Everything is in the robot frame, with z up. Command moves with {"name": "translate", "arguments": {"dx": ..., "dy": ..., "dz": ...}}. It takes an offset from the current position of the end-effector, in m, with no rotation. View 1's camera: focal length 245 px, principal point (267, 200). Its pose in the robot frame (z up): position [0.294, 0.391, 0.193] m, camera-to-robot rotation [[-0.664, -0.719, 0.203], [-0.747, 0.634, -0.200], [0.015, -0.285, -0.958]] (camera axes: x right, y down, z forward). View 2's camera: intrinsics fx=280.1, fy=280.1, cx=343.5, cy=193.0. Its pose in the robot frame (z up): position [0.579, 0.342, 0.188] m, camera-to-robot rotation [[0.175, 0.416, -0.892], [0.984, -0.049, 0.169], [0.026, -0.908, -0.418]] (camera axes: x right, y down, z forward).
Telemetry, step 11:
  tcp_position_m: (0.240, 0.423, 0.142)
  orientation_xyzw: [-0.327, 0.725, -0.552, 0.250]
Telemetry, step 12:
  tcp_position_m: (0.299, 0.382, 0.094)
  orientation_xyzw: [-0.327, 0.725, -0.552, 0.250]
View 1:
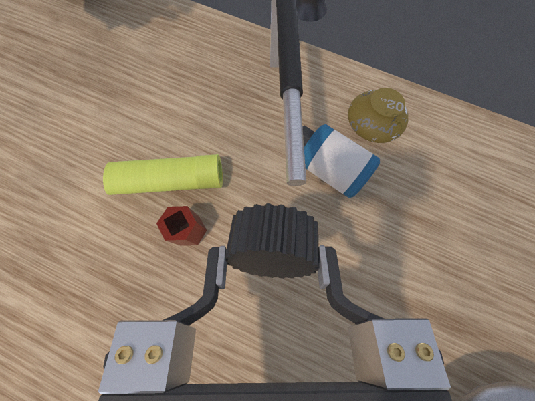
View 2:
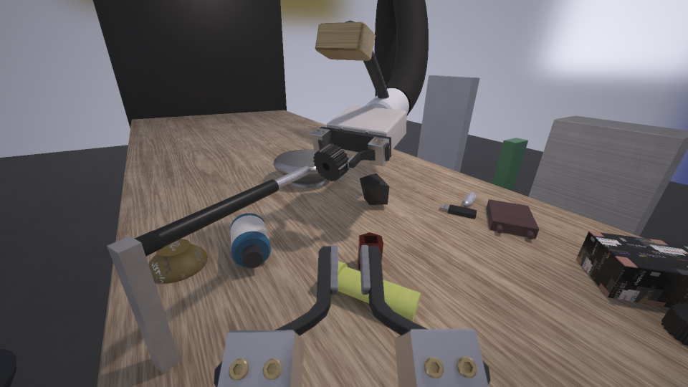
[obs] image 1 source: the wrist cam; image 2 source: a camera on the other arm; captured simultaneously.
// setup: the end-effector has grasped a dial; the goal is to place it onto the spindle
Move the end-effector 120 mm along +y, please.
{"name": "translate", "arguments": {"dx": 0.000, "dy": 0.120, "dz": 0.000}}
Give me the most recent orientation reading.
[-0.327, 0.725, -0.552, 0.250]
